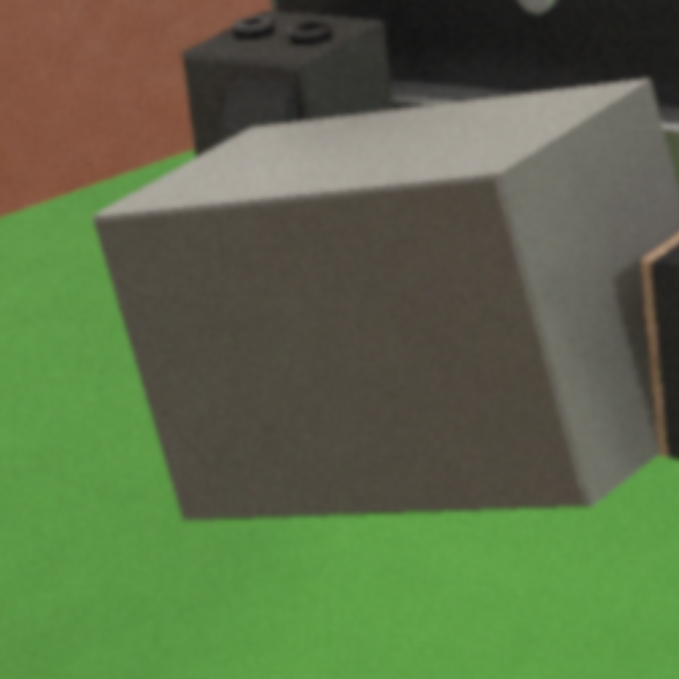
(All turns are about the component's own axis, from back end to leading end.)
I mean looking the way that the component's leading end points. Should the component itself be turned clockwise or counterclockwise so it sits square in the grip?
counterclockwise
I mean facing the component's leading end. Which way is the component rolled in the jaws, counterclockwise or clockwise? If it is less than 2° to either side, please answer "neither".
counterclockwise
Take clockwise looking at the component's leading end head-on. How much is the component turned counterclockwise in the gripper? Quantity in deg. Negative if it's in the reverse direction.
11
